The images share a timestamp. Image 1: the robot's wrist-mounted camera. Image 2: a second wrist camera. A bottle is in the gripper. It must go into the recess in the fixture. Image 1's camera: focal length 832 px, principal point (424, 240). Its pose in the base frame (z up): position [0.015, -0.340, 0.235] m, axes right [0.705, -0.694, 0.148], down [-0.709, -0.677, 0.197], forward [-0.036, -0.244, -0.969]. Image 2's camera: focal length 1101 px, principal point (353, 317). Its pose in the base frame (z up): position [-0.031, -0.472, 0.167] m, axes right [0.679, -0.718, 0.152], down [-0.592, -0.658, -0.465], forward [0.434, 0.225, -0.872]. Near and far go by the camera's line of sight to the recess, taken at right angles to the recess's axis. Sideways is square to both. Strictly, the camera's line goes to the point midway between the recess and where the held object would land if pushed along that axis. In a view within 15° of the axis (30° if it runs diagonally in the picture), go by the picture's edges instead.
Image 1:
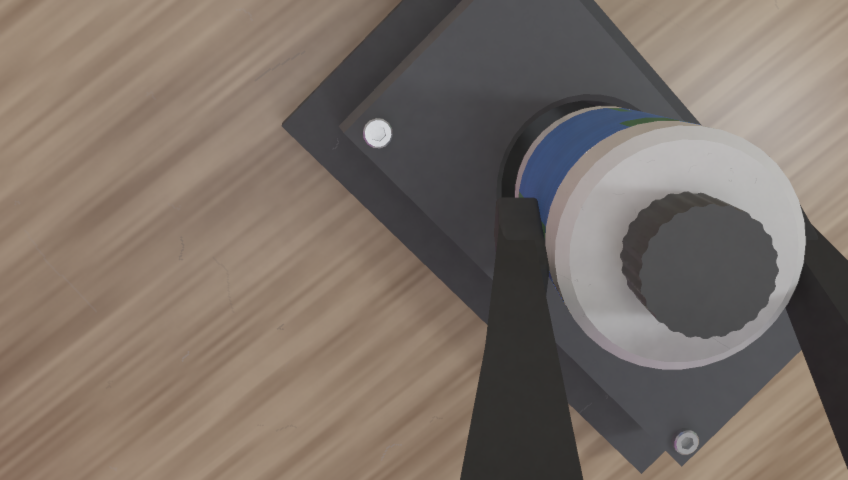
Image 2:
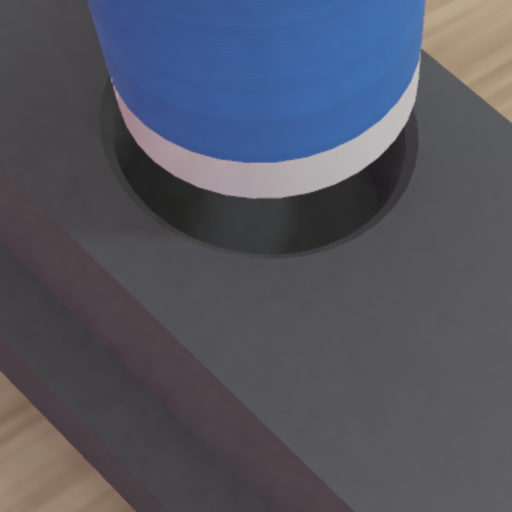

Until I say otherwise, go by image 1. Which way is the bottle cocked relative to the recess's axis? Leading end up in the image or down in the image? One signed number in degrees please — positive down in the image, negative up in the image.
-4

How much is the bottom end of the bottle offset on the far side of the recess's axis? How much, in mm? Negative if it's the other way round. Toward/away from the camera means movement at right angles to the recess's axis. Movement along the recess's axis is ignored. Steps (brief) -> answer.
Image 1: leading end at (600, 192), recess at (586, 188)
Image 2: leading end at (268, 81), recess at (262, 121)
Let g be the gap along the axis, d the offset away from image 1's camera, and s the offset downward in image 1
s ≈ -0.2 mm
In image 1 it looks 3.2 mm out along the axis: 0.36 g + 0.93 d = 3.2
In image 2 it looks 5.4 mm out along the axis: 0.62 g - 0.22 d - 0.76 s = 5.4
Solving: g = 8.5 mm, d = 0.1 mm
Answer: 0.1

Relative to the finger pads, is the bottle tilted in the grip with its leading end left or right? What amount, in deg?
0°

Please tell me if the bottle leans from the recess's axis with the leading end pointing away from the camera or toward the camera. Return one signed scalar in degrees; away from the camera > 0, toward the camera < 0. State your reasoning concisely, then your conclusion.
If it were straight, the bottle would be seen about 22° from end-on
It's seen about 15° from end-on
Its tail end leans 22 - 15 = 7° toward the camera, so its leading end points away from the camera
Answer: 7
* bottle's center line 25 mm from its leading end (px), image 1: (625, 211)
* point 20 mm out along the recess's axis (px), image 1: (617, 200)
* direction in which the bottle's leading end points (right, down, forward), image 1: [0.00, -0.21, 0.98]
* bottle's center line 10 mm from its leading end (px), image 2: (263, 30)
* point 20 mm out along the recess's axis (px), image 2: (275, 23)
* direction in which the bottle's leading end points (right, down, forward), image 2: [0.00, 0.46, 0.89]
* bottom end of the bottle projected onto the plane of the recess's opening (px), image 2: (263, 121)
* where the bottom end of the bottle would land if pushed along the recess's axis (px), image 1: (587, 187)
